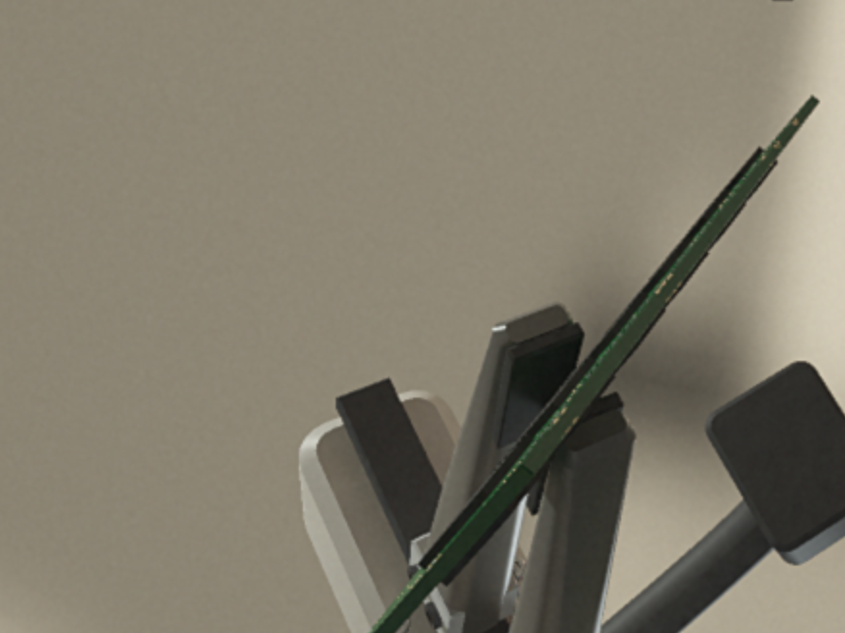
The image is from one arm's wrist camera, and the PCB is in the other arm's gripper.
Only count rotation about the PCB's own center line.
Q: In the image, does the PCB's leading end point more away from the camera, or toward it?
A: Toward
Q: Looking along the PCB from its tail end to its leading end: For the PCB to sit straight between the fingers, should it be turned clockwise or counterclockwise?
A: Counterclockwise
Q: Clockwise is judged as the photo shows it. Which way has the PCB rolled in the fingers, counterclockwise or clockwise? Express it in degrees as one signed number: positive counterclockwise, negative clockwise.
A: 30.9
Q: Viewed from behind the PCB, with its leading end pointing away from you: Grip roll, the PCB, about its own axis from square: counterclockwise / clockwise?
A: Clockwise
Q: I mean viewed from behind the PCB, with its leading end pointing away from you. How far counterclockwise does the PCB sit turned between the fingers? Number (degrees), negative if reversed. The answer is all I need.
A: -30.9
